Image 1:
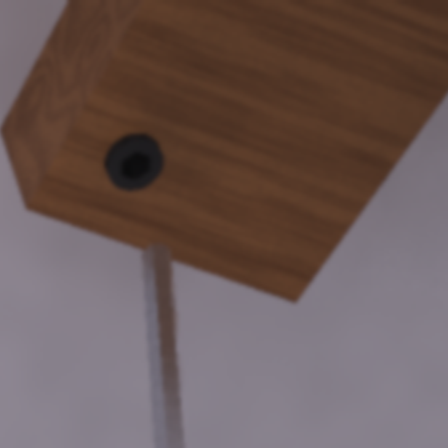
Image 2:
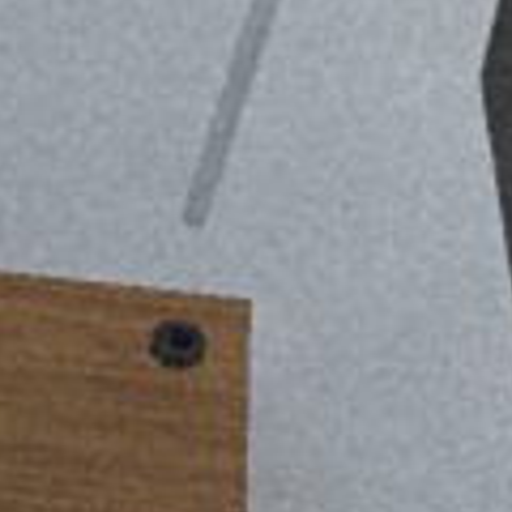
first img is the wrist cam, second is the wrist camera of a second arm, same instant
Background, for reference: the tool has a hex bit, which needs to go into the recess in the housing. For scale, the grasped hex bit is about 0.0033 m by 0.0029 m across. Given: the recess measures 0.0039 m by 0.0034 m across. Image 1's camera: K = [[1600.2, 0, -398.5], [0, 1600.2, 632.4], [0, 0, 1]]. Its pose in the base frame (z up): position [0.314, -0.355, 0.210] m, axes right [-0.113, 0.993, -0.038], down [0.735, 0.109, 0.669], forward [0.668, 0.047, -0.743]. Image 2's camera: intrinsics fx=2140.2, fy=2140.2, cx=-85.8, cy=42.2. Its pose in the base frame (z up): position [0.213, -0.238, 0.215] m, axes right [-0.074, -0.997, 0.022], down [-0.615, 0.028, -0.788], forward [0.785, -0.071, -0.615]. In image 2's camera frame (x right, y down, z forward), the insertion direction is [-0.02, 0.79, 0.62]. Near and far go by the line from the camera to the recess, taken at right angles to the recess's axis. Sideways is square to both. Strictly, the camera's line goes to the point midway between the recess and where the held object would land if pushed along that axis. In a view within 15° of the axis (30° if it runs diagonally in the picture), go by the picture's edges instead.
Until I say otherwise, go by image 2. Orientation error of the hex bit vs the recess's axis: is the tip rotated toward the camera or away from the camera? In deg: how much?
Toward, 5°

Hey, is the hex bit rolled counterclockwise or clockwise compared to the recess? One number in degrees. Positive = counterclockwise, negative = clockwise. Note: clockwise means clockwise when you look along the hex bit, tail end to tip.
+19

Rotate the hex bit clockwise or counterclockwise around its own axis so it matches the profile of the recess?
Clockwise

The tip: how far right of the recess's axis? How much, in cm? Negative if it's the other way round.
-0.03

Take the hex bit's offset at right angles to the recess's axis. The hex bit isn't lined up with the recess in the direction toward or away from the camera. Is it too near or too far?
Too far

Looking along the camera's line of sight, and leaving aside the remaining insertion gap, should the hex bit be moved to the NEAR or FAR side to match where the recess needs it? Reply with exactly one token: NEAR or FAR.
NEAR
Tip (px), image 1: (156, 254)
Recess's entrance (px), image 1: (135, 166)
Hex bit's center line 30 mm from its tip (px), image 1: (168, 404)
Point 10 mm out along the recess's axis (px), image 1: (153, 204)
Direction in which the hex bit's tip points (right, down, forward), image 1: [0.21, -0.68, 0.71]
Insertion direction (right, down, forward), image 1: [0.04, -0.67, 0.74]
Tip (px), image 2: (192, 220)
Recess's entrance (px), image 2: (179, 338)
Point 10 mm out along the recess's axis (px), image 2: (187, 280)
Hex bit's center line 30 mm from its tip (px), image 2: (261, 14)
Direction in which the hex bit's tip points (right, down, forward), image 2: [-0.18, 0.81, 0.56]
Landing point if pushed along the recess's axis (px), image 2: (178, 323)
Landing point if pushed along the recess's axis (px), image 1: (125, 185)
